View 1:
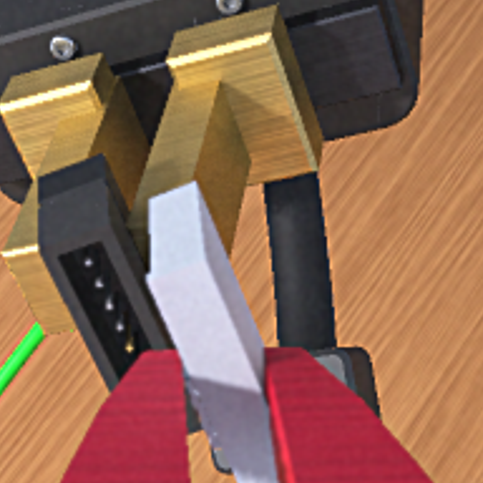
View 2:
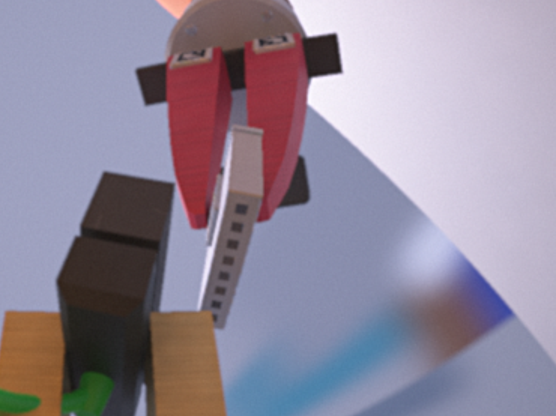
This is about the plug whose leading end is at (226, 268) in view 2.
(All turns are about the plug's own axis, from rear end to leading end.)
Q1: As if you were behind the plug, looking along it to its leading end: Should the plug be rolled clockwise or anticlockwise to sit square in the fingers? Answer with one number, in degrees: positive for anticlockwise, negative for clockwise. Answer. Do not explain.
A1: -21
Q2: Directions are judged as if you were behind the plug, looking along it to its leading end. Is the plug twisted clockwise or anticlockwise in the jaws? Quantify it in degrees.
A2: Anticlockwise, 21°
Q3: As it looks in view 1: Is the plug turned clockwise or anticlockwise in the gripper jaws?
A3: Anticlockwise
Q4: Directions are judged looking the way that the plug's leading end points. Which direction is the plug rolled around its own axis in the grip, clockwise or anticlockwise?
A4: Anticlockwise
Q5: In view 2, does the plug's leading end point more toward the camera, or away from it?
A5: Toward
